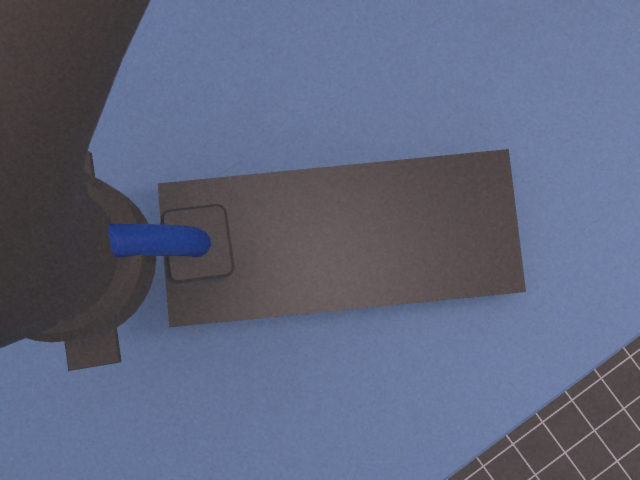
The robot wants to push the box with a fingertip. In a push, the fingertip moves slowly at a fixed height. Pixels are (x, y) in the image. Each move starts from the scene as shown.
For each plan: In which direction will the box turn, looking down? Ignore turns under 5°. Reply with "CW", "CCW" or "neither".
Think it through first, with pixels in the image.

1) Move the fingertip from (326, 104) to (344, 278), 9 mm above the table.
Center of mass: (340, 239)
The line of the push goes through the center of mass.
That leaves almost no lever to turn it.
Answer: neither

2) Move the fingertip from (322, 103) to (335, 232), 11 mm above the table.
Center of mass: (340, 239)
Looking along the push, its line passes 2 mm right of the center of mass.
That leaves almost no lever to turn it.
Answer: neither
